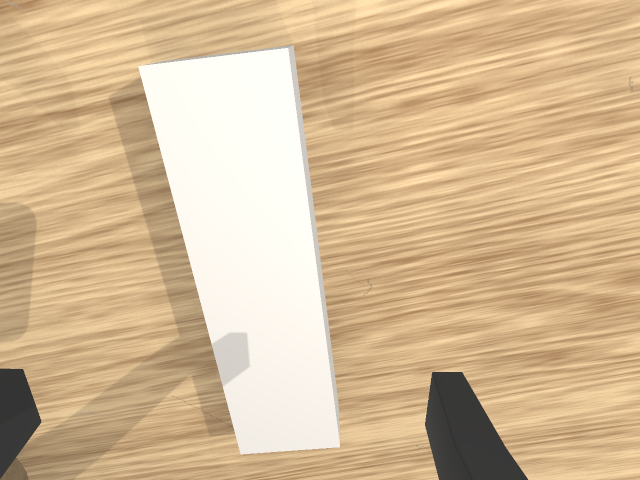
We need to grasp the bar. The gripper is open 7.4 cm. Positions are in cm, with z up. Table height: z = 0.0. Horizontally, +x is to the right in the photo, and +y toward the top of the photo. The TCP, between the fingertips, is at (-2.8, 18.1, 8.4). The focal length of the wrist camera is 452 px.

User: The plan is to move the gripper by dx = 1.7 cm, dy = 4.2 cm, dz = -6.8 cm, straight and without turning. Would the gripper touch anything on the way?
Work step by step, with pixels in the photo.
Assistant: Path of the gripper's tip: (230, 398) to (323, 107)
Height above the table: 8.4 cm to 1.6 cm
After 7.5 cm, a finger hits the bar at (185, 149).
Answer: Yes

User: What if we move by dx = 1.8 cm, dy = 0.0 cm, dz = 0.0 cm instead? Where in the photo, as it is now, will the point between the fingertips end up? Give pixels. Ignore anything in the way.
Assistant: (327, 398)

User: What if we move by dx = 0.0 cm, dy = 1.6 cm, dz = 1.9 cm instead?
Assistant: (193, 415)

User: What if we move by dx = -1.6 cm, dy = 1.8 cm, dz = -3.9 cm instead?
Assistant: (188, 227)

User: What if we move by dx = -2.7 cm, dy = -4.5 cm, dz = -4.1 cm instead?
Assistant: (182, 408)
